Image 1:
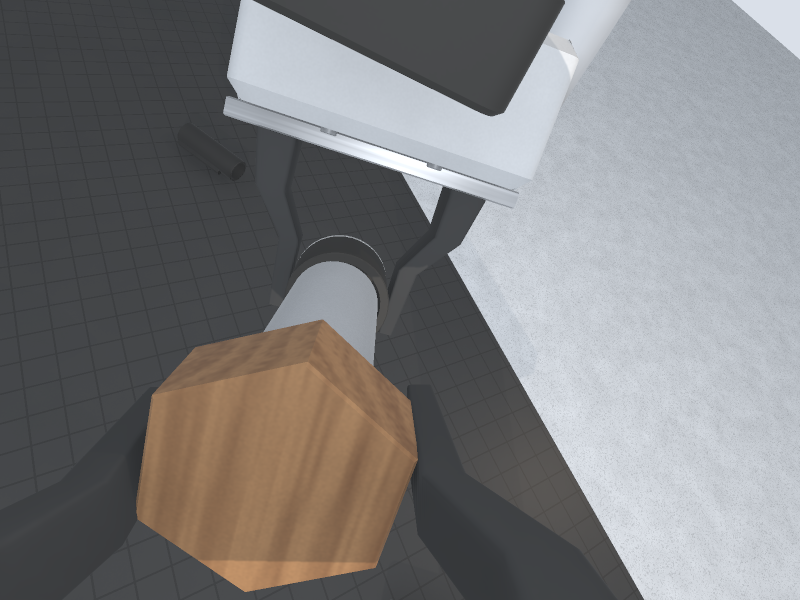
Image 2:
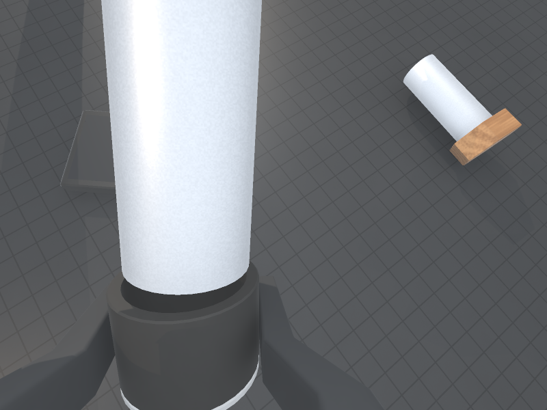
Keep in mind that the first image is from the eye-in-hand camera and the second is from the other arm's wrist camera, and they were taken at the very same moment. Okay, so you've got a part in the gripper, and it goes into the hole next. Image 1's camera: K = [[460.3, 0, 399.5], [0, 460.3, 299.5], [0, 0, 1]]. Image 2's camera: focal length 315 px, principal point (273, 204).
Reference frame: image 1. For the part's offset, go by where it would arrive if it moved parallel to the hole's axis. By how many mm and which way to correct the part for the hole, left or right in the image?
0.9 mm right
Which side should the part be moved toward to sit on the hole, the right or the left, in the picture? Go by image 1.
right
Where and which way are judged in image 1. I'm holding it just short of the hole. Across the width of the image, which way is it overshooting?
To the left.
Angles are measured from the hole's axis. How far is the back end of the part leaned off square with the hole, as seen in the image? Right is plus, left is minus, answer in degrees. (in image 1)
-3.0°
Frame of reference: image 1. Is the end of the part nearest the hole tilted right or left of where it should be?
right
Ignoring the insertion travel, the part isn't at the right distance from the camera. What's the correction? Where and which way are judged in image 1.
Move it farther from the camera.
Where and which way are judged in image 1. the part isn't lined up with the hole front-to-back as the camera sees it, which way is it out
forward, toward the camera
